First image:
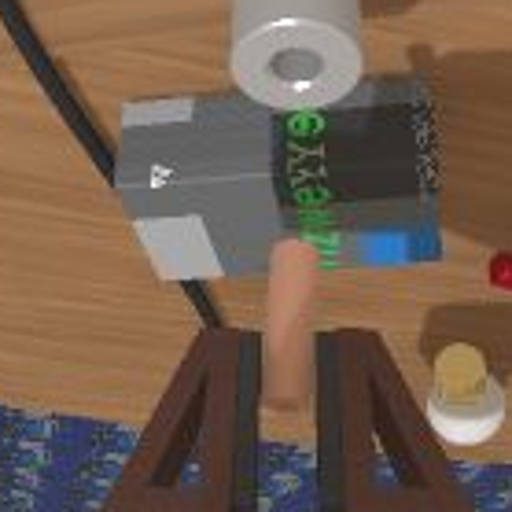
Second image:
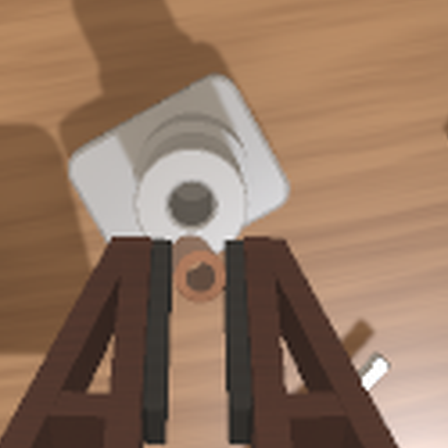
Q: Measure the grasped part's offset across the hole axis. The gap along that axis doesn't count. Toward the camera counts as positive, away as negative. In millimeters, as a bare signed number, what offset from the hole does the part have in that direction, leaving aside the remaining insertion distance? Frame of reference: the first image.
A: 1
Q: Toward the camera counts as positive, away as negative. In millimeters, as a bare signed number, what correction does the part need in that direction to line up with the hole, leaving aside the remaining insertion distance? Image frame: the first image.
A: -1
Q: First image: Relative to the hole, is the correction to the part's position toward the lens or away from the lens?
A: Away from the lens
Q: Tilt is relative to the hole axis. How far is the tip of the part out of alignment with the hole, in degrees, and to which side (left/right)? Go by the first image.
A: 4 degrees, right
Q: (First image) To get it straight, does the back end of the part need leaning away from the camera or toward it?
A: Toward the camera
